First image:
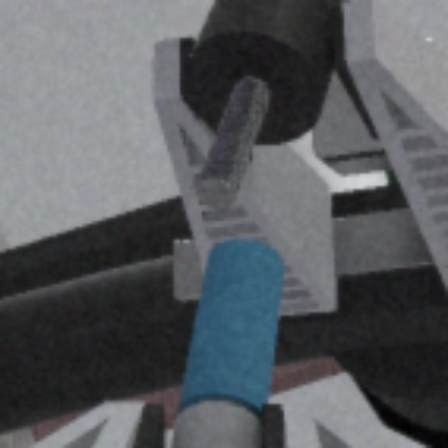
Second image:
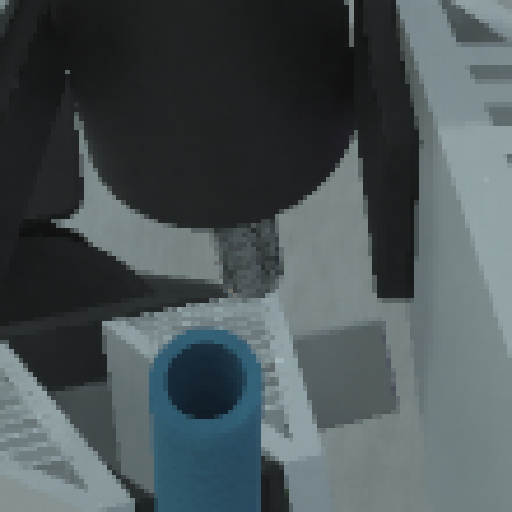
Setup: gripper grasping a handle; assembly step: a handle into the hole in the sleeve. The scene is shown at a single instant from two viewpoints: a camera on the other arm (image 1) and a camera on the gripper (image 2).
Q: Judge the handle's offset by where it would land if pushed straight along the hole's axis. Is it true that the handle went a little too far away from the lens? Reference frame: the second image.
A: Yes
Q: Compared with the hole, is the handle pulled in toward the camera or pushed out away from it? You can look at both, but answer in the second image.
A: Pushed out
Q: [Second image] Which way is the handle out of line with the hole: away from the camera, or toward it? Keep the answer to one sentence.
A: It is out of line away from the camera.
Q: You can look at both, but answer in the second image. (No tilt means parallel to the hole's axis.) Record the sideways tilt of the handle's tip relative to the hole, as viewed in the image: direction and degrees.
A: Right, 7°
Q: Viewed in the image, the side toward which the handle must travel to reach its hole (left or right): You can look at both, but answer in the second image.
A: Left
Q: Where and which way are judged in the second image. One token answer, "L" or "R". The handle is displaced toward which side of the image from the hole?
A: R
